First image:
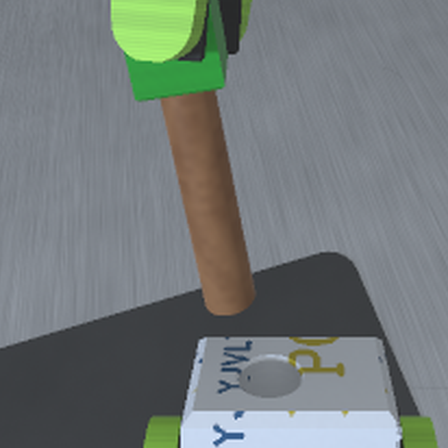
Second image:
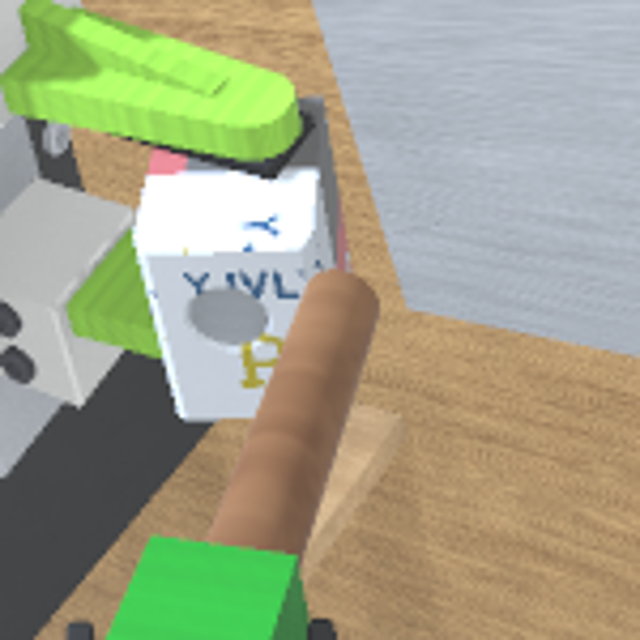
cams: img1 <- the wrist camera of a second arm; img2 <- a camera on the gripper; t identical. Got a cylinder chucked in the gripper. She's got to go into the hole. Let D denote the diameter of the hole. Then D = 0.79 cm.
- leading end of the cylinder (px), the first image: (230, 297)
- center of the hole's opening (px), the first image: (269, 375)
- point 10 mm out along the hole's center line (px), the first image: (269, 301)
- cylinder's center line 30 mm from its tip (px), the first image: (190, 107)
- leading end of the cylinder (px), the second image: (342, 302)
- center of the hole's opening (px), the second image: (228, 320)
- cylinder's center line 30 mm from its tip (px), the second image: (252, 556)
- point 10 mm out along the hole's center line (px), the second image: (216, 402)
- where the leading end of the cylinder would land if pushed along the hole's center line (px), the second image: (343, 272)
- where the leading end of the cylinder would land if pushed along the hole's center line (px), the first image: (230, 322)

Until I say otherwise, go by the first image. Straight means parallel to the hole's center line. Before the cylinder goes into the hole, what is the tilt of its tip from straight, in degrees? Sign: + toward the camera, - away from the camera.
-9.2°

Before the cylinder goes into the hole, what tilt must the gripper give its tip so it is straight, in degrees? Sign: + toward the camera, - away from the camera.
+9.2°

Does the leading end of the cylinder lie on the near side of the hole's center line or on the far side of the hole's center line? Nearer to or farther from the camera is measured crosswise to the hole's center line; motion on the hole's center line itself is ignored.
far side

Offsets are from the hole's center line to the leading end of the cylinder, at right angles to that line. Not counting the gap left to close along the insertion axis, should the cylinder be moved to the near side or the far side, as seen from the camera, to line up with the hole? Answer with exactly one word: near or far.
near

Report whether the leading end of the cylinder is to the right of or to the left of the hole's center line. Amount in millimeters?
left, 5.2 mm

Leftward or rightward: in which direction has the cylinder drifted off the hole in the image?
Leftward

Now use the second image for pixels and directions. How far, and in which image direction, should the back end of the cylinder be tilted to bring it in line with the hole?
11.2° to the right

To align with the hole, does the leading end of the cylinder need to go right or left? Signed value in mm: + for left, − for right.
10.7

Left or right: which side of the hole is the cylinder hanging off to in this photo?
right
